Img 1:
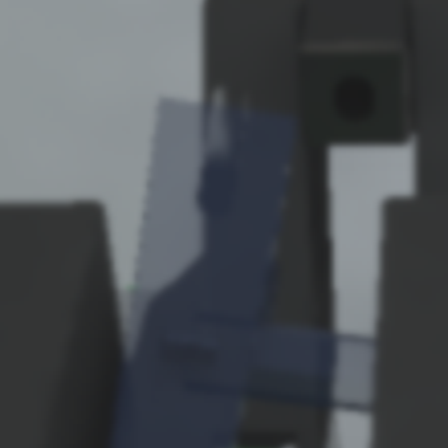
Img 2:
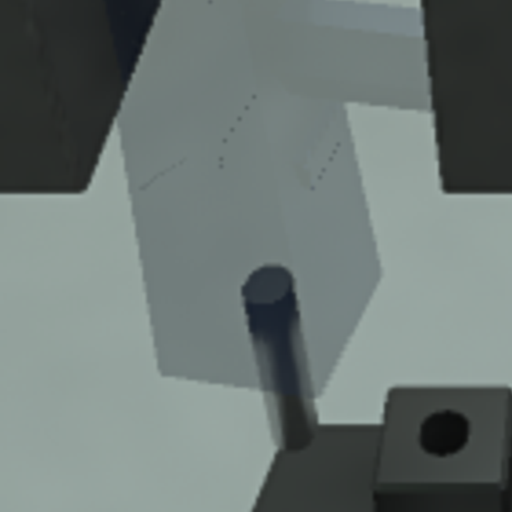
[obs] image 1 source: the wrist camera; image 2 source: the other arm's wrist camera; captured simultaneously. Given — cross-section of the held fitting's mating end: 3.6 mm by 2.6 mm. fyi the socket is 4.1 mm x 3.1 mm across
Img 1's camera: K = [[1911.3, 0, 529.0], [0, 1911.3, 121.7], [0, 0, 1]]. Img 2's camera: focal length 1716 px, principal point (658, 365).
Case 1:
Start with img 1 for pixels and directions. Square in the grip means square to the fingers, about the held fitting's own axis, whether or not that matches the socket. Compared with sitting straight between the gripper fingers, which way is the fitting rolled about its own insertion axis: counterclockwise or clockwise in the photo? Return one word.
clockwise

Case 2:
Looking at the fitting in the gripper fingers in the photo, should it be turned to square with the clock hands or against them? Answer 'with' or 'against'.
against

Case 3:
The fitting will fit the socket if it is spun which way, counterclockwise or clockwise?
counterclockwise

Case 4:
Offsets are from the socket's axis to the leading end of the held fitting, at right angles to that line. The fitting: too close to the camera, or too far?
Too far

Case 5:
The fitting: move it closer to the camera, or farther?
Closer

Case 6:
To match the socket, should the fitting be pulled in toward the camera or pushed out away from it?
Pulled in

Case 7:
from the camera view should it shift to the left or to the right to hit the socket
to the right

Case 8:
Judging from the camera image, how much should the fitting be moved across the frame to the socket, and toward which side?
9 mm toward the right
